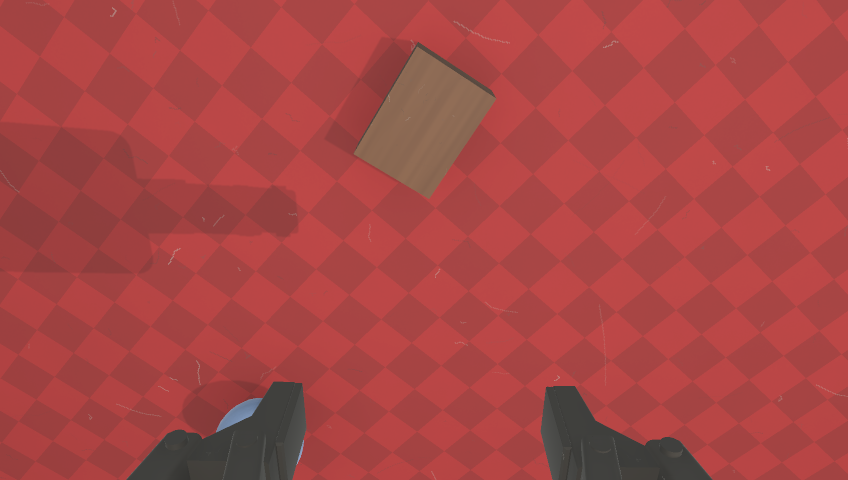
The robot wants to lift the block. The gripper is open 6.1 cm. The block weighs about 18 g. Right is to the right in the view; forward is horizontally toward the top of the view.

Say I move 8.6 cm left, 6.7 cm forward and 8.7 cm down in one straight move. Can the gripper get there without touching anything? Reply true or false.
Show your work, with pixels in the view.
Path of the gripper's tip: [423, 407] to [178, 84]
Height above the table: 12.0 cm to 3.4 cm
Nothing is in the way.
Answer: true
